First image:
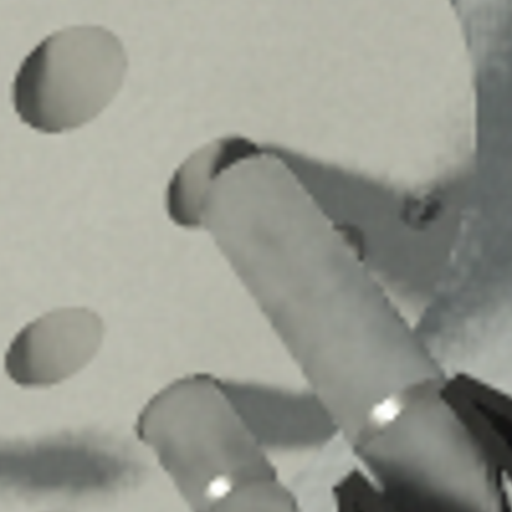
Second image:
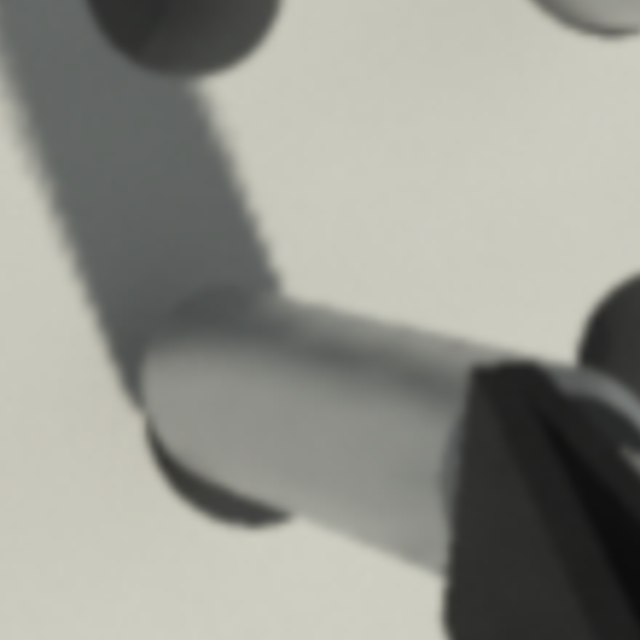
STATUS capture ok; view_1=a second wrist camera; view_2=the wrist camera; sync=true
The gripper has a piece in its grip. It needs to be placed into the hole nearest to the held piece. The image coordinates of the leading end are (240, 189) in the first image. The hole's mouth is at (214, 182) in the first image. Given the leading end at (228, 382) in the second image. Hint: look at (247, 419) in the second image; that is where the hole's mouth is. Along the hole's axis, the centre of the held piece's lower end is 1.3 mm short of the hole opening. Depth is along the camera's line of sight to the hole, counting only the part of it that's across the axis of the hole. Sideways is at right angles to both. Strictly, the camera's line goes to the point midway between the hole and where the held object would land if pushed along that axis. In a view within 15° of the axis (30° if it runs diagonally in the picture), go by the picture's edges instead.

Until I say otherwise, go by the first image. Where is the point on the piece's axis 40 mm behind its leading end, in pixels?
(437, 467)

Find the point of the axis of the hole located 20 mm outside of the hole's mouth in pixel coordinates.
(314, 302)

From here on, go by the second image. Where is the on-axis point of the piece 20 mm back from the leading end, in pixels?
(401, 439)

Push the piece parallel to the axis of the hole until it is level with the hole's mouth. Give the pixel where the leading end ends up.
(220, 379)

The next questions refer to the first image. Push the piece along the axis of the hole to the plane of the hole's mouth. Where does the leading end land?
(234, 182)

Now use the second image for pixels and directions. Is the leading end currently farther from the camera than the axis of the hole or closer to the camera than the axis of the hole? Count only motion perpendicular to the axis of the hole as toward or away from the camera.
closer

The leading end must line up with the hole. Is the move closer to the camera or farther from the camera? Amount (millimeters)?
farther, 2.1 mm

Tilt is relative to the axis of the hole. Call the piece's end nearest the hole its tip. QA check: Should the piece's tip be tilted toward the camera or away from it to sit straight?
The tip should be tilted 3° away from the camera.

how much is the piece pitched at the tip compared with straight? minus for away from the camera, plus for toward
+3°

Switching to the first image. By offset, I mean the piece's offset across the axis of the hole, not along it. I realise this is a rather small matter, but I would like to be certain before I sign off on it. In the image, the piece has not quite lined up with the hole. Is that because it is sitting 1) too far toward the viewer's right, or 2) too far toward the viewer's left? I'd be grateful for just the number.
1

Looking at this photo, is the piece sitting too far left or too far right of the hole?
It's sitting too far right.

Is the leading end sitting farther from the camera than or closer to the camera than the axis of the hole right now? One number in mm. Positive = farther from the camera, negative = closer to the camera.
+2.1

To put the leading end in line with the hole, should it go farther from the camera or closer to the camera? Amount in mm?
closer, 2.1 mm
